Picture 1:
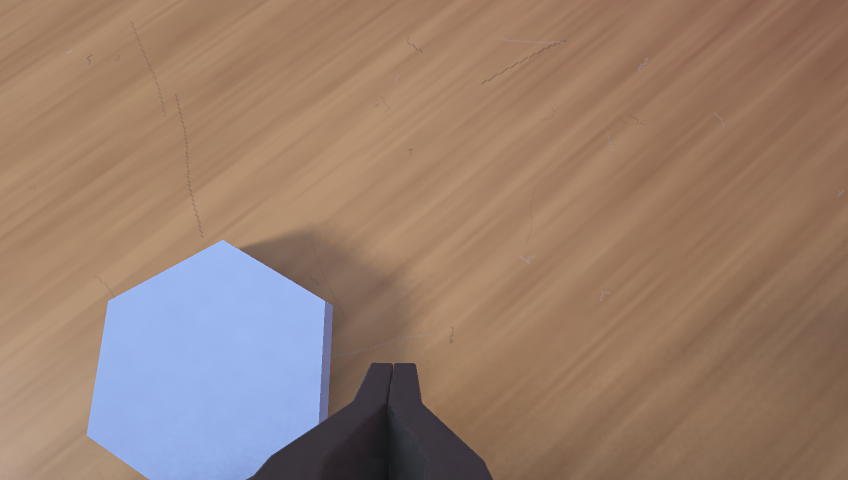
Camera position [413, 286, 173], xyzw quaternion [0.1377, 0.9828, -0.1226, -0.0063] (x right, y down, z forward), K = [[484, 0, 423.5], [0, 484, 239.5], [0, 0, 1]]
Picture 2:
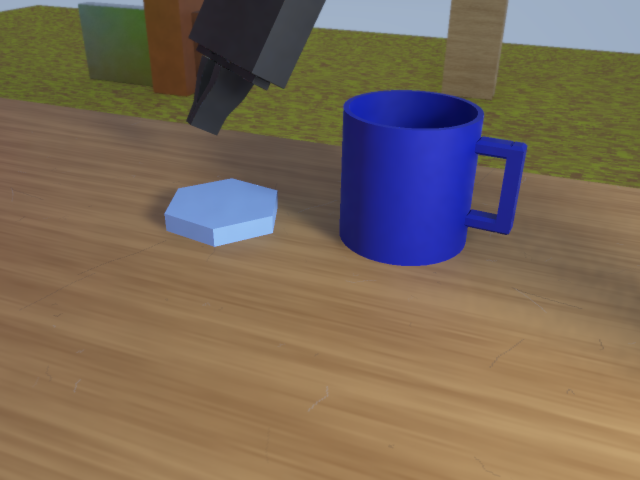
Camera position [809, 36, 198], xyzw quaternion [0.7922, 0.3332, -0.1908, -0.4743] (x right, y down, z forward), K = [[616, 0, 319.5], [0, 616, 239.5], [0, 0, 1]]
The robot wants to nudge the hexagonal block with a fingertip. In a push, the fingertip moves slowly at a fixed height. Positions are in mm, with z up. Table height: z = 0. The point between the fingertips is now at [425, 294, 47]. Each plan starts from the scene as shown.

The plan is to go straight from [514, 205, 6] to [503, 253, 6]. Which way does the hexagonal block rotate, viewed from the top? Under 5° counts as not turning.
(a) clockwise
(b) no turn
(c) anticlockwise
c

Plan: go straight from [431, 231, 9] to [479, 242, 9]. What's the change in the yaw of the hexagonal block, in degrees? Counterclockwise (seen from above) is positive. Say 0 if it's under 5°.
27

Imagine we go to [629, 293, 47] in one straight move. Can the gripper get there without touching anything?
No.
